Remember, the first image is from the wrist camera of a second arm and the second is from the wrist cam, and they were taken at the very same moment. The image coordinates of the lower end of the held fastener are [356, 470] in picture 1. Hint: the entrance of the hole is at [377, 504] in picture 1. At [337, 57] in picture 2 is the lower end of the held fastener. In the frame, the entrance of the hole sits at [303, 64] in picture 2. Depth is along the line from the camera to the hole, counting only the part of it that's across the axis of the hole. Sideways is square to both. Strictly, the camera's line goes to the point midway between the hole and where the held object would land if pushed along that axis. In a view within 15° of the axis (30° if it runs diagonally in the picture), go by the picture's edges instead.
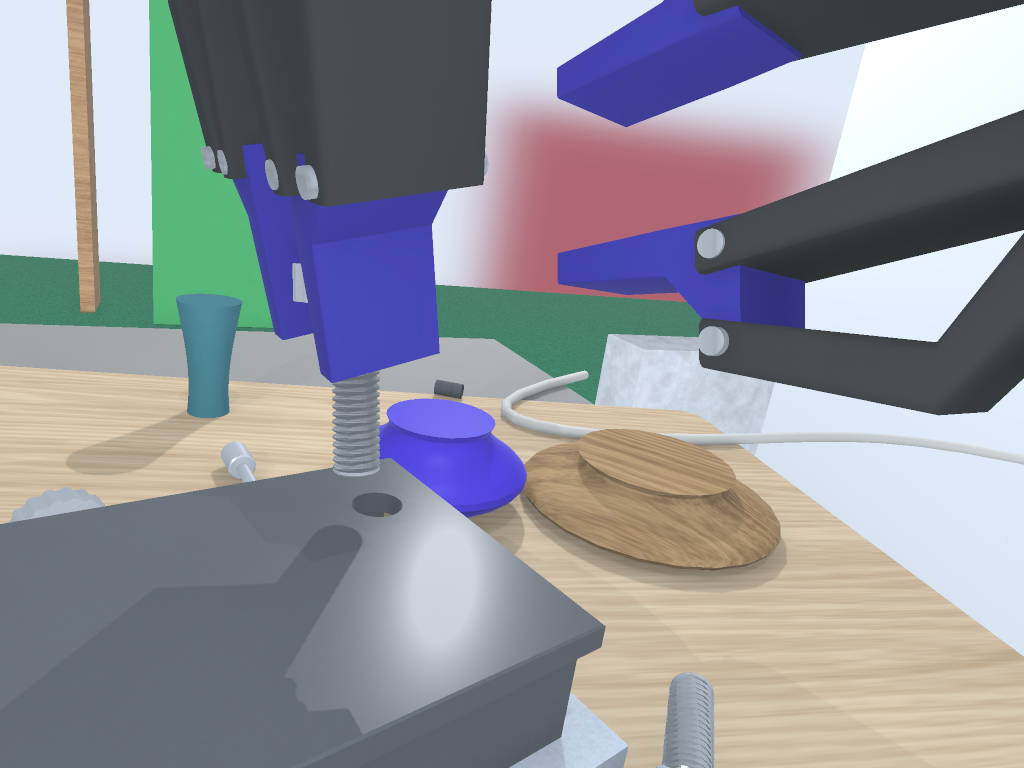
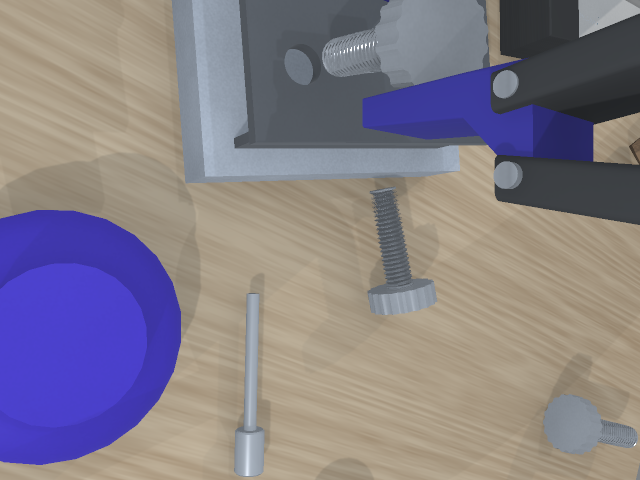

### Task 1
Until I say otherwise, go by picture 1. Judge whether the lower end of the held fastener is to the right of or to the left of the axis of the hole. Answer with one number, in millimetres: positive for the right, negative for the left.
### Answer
-5
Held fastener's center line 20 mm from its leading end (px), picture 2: [380, 49]
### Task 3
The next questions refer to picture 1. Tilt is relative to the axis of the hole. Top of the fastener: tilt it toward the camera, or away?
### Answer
Toward
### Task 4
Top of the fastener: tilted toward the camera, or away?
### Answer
Away
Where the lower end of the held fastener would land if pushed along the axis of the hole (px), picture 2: [320, 66]
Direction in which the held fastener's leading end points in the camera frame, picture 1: [-0.03, 0.99, 0.16]
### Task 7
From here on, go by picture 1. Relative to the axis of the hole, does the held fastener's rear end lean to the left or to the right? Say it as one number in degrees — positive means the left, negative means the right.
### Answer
+5
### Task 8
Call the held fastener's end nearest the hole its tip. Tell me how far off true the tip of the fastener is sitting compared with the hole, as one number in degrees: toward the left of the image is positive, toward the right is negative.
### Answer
-5°
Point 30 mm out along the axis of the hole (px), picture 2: [363, 29]
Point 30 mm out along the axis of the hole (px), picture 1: [389, 374]
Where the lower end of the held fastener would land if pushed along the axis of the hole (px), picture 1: [353, 508]
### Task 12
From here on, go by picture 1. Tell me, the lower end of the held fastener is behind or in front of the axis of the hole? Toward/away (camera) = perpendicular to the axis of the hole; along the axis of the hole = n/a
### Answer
In front
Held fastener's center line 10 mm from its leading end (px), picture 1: [356, 424]
